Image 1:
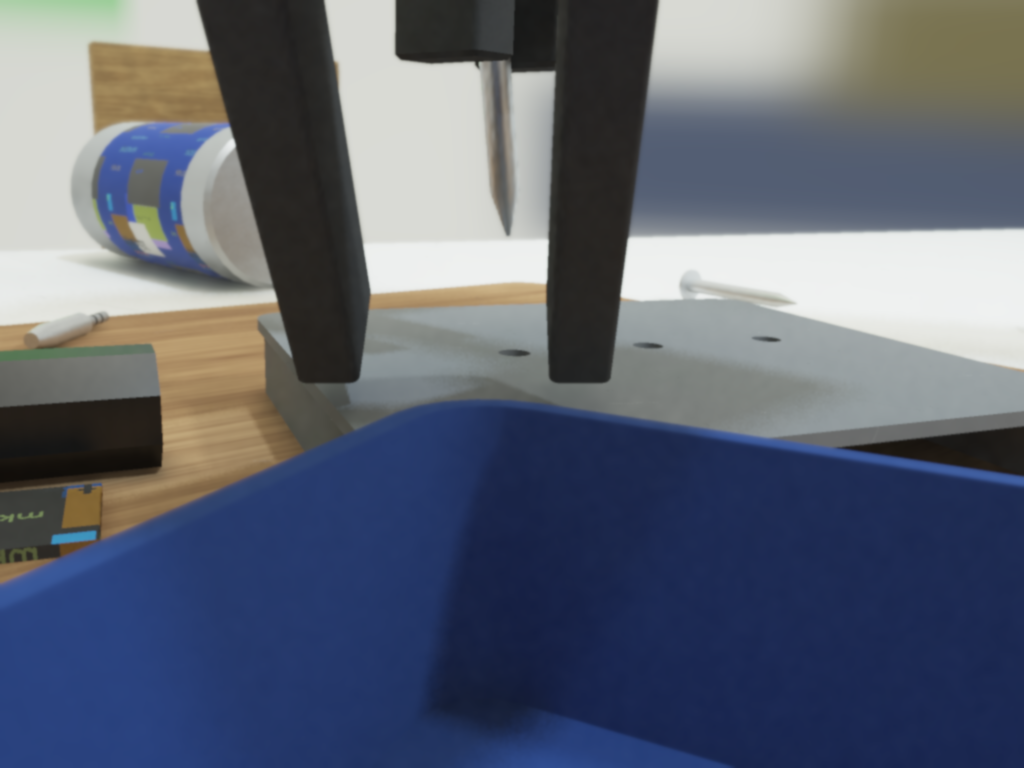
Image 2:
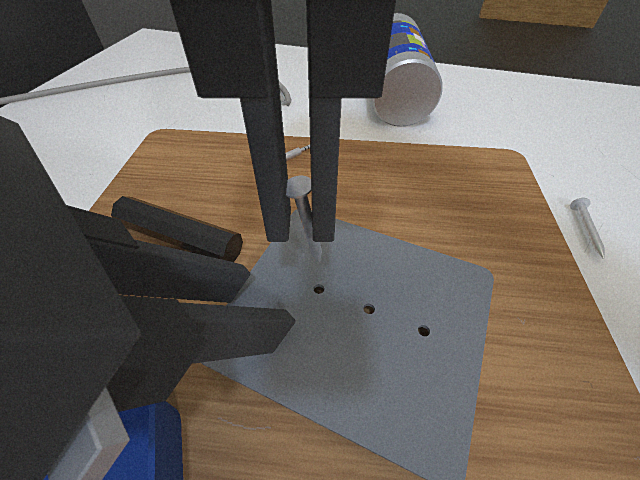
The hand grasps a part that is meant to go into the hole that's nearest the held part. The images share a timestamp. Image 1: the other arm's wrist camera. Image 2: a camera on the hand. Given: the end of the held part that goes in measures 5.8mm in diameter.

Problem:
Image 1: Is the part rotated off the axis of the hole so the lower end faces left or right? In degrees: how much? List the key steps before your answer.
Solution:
Lower end at (508, 236)
30 mm back along its center line: (495, 75)
If it were straight, that would be at (513, 75)
The difference has a component of 17.5 px left
At about 5.38 px/mm, that's 17.5 / 5.38 = 3.3 mm
Its top leans asin(3.3 / 30) = 6° that way, so its lower end points right
So: 6 degrees right
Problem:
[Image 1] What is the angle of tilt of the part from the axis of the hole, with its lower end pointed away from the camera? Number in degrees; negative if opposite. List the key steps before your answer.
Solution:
If it were straight, the part would be seen about 85° from end-on
It's seen about 78° from end-on
Its top leans 85 - 78 = 7° toward the camera, so its lower end points away from the camera
So: 7
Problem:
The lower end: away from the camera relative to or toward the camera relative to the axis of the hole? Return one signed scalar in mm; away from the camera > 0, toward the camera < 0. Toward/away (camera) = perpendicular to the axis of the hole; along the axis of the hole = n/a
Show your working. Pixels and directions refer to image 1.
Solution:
Image 1: lower end at (508, 236), hole at (514, 352)
Image 2: lower end at (319, 261), hole at (318, 288)
Let g be the gap along the axis, d the offset away from image 1's camera, and s the offset to the right in image 1
s ≈ -2.0 mm
In image 1 it looks 22.7 mm out along the axis: 0.98 g + 0.21 d = 22.7
In image 2 it looks 0.3 mm across the axis (right is positive): 0.75 d + 0.66 s = 0.3
Solving: g = 22.7 mm, d = 2.2 mm
So: 2.2
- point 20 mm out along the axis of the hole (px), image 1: (518, 251)
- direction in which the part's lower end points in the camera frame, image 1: [0.08, 0.93, 0.35]
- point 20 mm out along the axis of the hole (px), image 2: (318, 269)
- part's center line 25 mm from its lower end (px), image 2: (310, 231)
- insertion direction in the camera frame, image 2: [0.00, 0.64, 0.77]
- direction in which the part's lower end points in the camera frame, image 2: [0.16, 0.63, 0.76]
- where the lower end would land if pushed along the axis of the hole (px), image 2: (319, 284)
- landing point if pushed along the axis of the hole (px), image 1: (504, 350)
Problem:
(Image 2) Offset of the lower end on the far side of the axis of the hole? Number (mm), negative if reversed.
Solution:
3.0
